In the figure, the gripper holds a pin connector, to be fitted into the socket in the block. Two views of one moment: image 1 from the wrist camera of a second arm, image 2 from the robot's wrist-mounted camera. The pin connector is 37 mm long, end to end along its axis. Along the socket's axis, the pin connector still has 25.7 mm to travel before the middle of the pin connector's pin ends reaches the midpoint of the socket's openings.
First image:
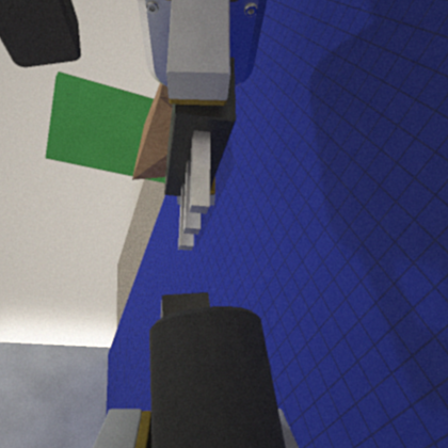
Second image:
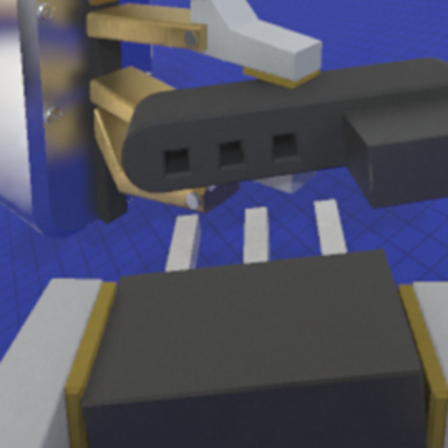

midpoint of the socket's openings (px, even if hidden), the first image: (202, 344)
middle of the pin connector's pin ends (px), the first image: (191, 231)
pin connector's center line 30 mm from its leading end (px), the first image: (195, 127)
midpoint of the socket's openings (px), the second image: (232, 155)
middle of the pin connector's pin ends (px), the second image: (257, 217)
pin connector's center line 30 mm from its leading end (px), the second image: (256, 376)
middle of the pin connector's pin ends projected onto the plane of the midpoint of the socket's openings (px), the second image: (243, 155)
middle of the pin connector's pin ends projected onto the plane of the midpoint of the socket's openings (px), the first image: (203, 346)

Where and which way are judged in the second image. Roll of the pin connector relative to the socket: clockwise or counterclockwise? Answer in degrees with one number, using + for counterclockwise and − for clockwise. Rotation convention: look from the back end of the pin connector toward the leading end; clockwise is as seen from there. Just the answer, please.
2

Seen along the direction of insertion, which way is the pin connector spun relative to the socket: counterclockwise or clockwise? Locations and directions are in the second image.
It's spun counterclockwise.

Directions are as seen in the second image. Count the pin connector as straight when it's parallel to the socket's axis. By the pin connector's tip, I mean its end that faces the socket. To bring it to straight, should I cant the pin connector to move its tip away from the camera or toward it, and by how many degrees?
Tip away from the camera, 6°

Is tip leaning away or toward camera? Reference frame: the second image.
toward

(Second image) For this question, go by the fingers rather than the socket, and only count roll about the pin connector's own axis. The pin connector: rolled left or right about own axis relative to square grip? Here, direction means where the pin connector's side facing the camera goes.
left

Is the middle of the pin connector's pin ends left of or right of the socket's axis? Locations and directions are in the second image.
right

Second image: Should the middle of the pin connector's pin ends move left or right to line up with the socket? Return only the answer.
left

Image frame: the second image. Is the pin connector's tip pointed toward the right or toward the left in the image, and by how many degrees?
Toward the right, 8°

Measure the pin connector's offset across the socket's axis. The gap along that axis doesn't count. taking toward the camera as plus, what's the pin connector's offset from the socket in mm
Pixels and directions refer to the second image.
-0.6 mm

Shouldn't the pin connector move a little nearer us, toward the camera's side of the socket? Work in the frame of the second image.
Yes

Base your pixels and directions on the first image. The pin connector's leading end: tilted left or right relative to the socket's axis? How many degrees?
left, 7°

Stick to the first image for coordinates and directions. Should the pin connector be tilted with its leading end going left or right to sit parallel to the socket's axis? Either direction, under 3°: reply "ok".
right
